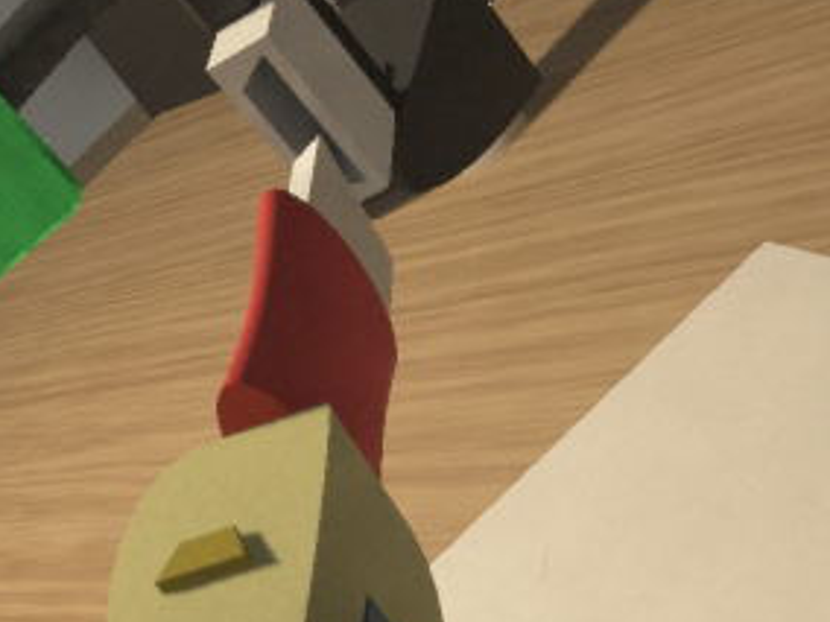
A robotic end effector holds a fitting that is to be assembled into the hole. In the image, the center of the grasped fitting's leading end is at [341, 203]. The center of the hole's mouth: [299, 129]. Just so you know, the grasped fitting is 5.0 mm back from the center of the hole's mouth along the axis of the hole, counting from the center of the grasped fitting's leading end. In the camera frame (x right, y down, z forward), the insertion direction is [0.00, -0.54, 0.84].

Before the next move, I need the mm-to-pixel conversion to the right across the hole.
8.8

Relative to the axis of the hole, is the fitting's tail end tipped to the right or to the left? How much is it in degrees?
0°

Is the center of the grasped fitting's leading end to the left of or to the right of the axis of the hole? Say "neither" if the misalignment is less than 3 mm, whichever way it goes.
right

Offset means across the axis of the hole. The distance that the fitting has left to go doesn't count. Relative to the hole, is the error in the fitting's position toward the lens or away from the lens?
Away from the lens

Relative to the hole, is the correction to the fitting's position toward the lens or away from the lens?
Toward the lens

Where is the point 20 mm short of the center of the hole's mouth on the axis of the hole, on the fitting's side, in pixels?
[280, 232]

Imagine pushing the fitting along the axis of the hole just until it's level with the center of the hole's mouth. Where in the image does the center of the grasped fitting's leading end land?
[344, 178]

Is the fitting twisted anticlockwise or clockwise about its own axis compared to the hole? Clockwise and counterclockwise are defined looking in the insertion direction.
clockwise

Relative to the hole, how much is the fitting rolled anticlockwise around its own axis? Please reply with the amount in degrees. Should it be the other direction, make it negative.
-9
